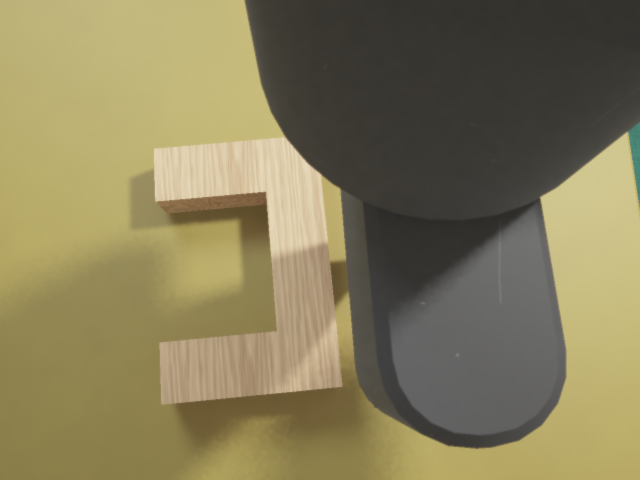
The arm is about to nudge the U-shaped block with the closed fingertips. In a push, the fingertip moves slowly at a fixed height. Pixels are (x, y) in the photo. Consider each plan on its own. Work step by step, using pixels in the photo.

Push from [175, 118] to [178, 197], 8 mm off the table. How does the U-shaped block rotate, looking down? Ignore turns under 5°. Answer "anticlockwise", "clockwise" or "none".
Center of mass: [262, 264]
Looking along the push, its line passes 39 mm right of the center of mass.
Pushing on the right turns it counterclockwise.
Answer: anticlockwise

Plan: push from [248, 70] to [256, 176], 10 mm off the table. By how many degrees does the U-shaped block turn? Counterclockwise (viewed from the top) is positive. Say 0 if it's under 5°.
Center of mass: [262, 264]
The line of the push goes through the center of mass.
That leaves almost no lever to turn it.
Answer: 0
